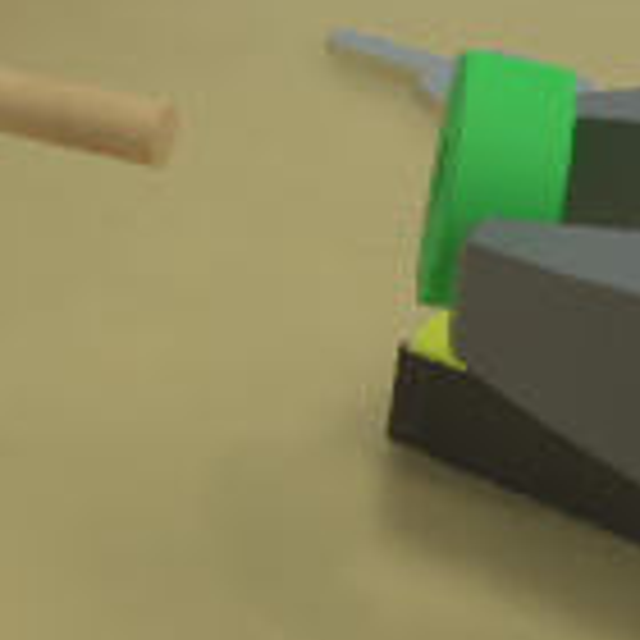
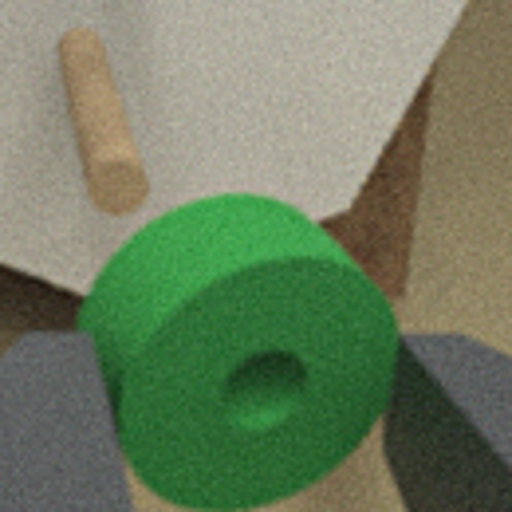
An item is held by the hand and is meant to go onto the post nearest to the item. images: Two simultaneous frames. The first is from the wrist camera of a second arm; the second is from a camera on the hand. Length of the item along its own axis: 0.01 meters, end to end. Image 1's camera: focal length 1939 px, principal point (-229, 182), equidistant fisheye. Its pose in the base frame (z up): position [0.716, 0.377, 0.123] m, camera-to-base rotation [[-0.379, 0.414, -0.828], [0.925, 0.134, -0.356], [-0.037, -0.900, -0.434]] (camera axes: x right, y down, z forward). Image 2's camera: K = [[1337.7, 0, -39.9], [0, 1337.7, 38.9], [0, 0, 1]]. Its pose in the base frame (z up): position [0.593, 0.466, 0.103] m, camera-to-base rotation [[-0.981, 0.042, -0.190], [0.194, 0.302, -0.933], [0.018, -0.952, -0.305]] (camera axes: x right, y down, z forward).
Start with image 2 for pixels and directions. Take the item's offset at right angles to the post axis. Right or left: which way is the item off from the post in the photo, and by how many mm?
Right, 4.3 mm

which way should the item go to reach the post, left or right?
left

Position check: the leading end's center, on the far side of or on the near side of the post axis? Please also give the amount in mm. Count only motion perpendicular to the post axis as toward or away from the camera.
1.6 mm to the far side

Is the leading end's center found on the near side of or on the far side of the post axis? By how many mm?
1.6 mm to the far side

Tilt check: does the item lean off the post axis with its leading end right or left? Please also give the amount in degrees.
13 deg left

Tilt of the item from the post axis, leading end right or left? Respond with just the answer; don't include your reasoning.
Left

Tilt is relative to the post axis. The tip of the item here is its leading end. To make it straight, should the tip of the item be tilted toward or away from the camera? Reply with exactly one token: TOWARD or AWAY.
AWAY

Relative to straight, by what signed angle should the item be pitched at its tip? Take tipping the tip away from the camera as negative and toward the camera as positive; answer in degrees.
-10°
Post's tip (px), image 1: (165, 136)
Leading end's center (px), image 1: (440, 176)
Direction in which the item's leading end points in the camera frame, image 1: [-0.95, -0.18, 0.26]
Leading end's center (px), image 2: (208, 316)
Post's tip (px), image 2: (118, 188)
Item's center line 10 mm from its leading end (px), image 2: (263, 390)
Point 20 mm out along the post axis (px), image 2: (144, 282)
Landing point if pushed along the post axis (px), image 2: (163, 189)
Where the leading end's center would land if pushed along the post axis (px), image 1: (183, 119)
